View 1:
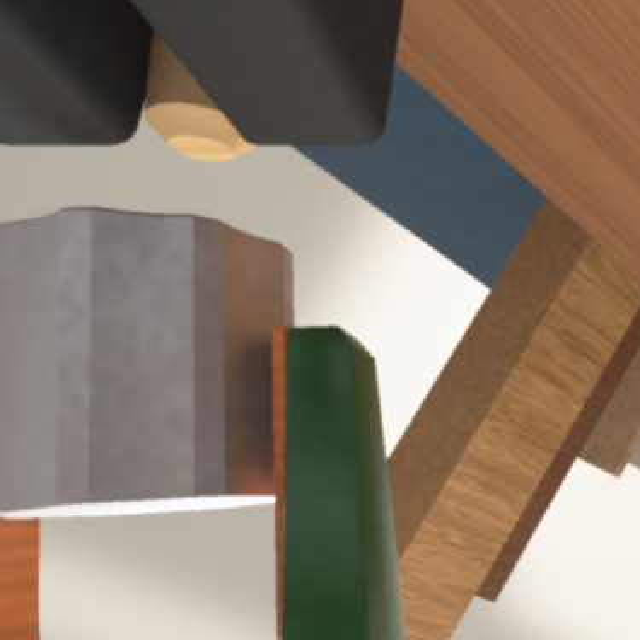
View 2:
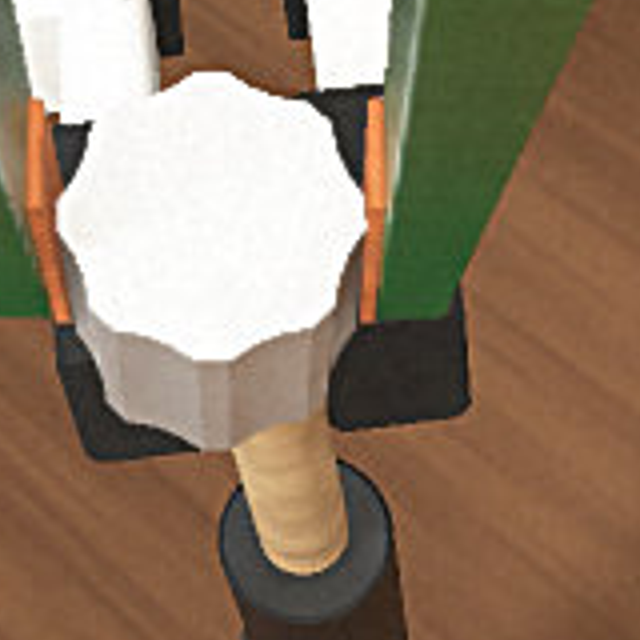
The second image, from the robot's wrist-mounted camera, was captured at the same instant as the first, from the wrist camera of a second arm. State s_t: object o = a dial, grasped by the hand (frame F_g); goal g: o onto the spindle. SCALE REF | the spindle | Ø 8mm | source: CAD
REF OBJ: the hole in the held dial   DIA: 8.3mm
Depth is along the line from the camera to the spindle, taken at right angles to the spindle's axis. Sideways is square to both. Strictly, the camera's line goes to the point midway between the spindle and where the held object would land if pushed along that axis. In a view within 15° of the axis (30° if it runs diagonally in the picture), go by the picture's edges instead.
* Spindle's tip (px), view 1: [201, 149]
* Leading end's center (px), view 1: [156, 252]
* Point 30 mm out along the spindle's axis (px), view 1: [165, 531]
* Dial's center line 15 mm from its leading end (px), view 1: [156, 445]
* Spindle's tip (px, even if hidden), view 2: [261, 360]
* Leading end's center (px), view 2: [215, 318]
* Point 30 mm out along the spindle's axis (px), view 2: [222, 201]
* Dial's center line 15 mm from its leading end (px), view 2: [212, 241]
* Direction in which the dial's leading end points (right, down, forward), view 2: [-0.01, 0.27, 0.96]
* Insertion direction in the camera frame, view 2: [0.07, 0.28, 0.96]
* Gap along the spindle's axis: 8.6 mm
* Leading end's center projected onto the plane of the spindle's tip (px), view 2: [227, 359]
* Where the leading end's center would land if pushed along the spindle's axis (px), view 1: [167, 146]
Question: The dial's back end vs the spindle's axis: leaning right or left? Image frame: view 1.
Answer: Right
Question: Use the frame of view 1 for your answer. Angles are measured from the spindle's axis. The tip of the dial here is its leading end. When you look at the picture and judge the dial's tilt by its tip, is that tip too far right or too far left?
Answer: The tip is too far left.
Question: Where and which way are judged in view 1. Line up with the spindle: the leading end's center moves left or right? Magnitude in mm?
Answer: Right, 2.3 mm
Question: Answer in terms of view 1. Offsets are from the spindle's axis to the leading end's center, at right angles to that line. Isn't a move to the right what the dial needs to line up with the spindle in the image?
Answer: Yes
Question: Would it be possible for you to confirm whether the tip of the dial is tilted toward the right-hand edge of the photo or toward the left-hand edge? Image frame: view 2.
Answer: It is tilted toward the left-hand edge.
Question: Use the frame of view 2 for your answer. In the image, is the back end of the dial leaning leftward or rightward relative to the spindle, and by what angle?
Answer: Rightward, 4.6°
